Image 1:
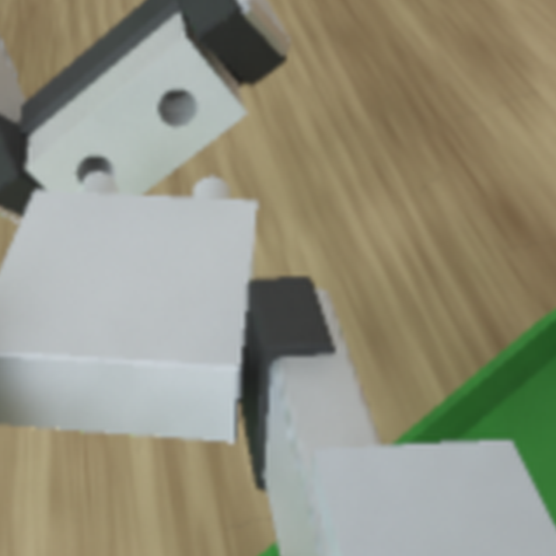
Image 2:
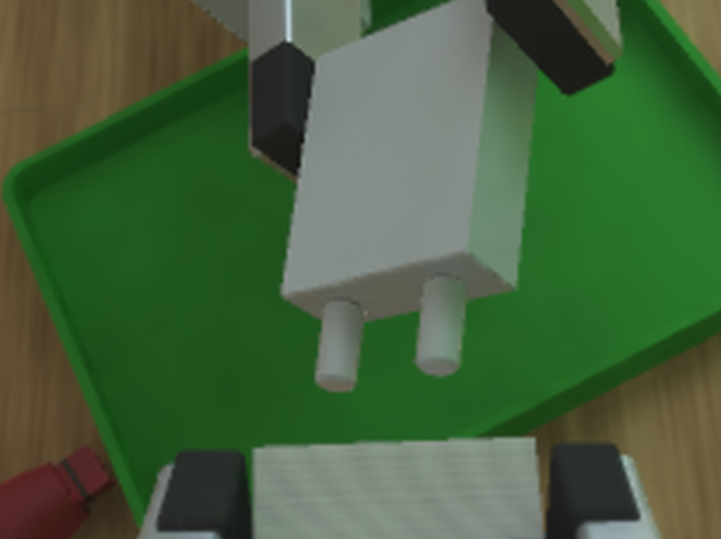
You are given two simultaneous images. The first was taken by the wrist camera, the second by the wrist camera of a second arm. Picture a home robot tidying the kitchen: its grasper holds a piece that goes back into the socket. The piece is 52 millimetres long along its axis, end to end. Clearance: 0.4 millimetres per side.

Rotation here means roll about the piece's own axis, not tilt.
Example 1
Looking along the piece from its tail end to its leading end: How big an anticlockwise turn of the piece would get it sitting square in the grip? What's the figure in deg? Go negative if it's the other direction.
-0.2
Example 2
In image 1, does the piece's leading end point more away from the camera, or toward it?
away
